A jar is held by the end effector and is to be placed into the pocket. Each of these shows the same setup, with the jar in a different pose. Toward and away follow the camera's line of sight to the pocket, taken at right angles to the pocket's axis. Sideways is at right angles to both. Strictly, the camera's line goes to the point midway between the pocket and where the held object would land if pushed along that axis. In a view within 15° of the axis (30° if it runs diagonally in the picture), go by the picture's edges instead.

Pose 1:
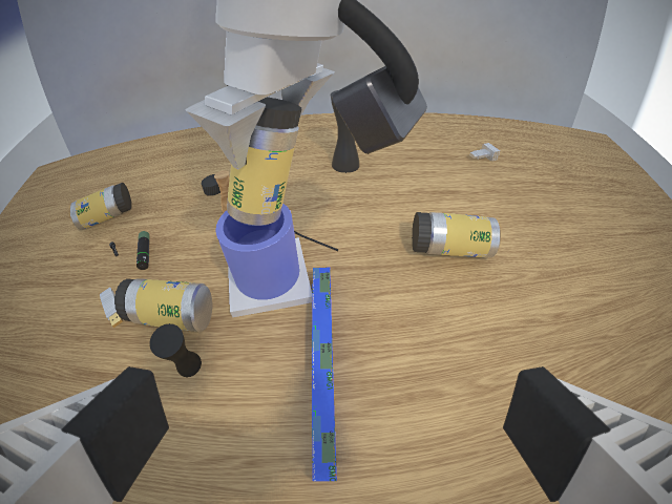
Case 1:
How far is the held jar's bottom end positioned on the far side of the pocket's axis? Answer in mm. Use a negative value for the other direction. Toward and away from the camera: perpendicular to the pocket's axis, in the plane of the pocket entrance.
-1
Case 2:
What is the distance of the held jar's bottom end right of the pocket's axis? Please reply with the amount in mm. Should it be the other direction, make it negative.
2
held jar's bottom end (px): (253, 212)
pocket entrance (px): (253, 221)
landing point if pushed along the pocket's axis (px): (255, 222)
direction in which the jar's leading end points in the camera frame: [-0.26, 0.79, 0.56]
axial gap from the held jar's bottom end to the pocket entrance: 10 mm

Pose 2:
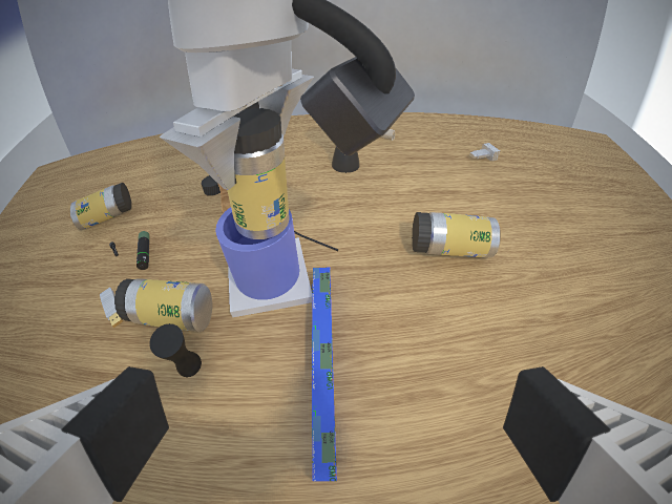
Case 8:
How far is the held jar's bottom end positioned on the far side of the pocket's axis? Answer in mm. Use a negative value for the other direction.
-6
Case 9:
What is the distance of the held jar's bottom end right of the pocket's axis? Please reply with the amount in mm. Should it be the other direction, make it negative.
7
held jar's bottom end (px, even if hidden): (262, 221)
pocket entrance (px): (253, 221)
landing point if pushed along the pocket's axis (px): (263, 224)
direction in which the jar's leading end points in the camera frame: [-0.04, 0.66, 0.75]
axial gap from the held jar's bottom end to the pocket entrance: 4 mm

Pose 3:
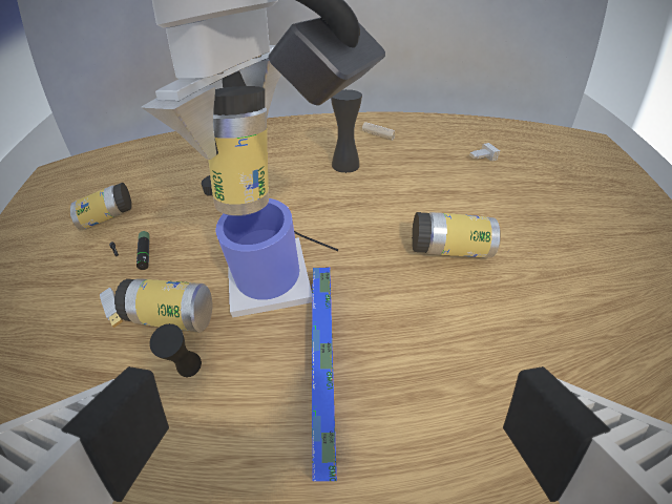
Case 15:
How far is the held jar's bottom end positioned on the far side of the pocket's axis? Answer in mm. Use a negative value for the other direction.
3
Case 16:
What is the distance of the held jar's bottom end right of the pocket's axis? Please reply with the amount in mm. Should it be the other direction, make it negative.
-5
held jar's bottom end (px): (241, 203)
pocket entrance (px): (253, 221)
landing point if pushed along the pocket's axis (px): (246, 221)
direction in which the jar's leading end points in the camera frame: [-0.07, 0.79, 0.61]
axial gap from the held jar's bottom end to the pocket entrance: 19 mm

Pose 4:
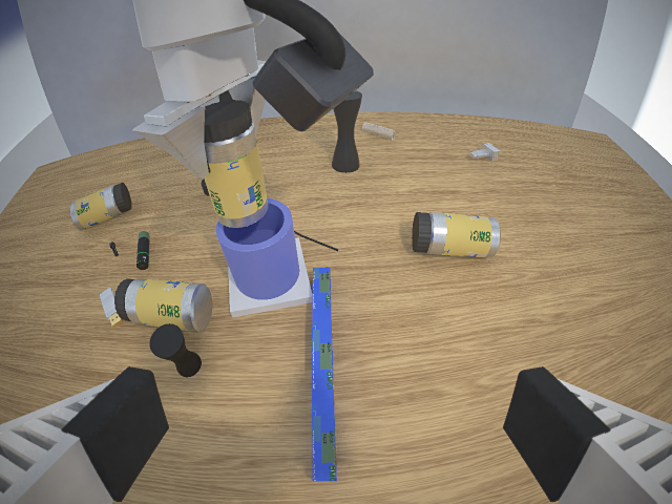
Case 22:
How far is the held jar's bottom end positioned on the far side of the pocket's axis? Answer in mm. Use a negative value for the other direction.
7
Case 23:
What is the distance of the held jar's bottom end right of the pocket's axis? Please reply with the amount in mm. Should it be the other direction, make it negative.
-6
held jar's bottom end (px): (242, 211)
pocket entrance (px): (253, 221)
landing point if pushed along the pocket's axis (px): (244, 218)
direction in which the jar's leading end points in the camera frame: [0.01, 0.67, 0.74]
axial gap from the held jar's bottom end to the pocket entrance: 8 mm

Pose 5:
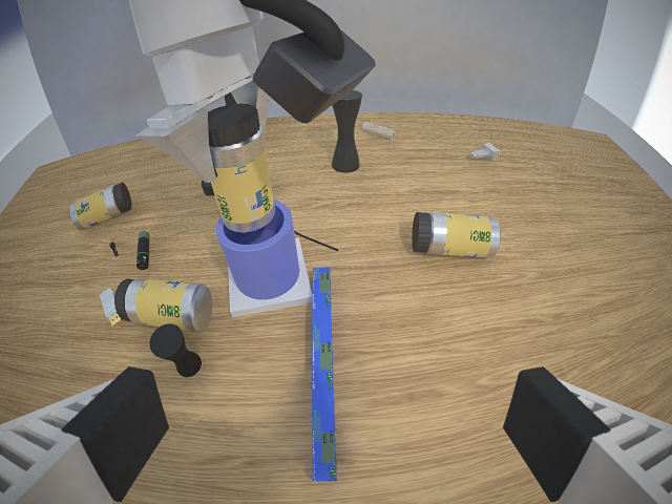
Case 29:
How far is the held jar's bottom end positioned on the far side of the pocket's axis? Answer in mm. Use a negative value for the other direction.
2
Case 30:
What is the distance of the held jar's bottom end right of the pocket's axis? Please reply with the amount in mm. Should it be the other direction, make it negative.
-2
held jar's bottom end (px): (249, 215)
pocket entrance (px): (253, 221)
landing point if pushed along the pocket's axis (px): (250, 221)
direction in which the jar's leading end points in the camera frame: [0.01, 0.67, 0.74]
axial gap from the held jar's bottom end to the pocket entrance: 6 mm
